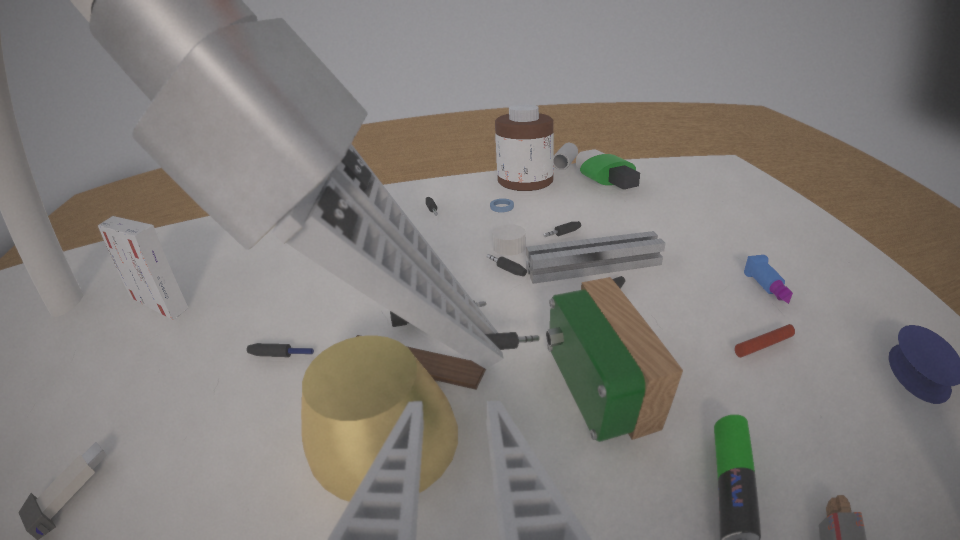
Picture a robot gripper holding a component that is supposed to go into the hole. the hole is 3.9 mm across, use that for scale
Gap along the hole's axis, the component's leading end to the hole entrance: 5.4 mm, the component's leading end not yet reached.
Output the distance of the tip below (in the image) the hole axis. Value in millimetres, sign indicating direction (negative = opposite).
-1.2
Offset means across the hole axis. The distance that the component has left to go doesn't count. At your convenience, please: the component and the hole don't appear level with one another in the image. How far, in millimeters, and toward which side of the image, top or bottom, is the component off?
Toward the top, 1.2 mm
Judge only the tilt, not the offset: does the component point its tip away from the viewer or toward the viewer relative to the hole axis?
away
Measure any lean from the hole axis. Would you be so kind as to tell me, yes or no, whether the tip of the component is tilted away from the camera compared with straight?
Yes
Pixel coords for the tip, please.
(538, 338)
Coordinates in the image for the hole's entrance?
(548, 338)
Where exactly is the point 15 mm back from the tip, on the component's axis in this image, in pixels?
(513, 340)
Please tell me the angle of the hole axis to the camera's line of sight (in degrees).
75
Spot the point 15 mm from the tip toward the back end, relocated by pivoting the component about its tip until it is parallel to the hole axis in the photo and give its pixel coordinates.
(511, 343)
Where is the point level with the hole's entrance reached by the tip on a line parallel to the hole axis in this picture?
(548, 336)
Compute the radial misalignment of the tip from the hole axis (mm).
1.2
